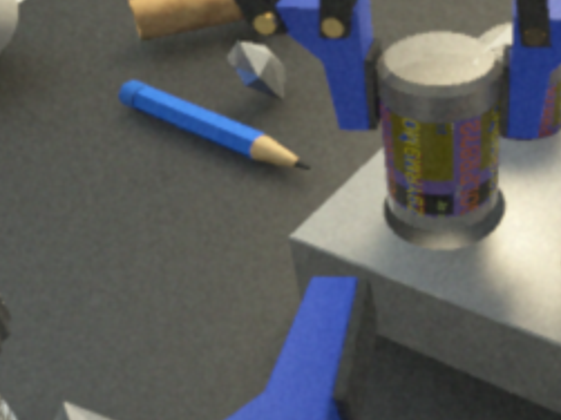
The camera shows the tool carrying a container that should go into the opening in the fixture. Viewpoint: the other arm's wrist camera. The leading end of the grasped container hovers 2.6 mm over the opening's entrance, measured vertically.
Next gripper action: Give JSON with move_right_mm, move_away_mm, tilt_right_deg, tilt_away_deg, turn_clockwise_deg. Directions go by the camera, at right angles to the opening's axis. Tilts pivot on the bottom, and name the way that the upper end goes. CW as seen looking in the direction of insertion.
{"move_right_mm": 0.5, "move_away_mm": 0.2, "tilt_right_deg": 0, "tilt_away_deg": 0, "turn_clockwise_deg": 0}
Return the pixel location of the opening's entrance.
(445, 204)
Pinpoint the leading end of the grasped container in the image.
(443, 198)
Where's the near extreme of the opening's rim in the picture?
(446, 249)
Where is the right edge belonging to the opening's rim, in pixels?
(505, 202)
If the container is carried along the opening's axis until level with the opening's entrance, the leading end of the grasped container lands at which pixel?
(443, 205)
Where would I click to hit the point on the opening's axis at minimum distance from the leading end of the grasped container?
(444, 197)
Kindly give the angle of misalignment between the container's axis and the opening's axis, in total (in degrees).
0
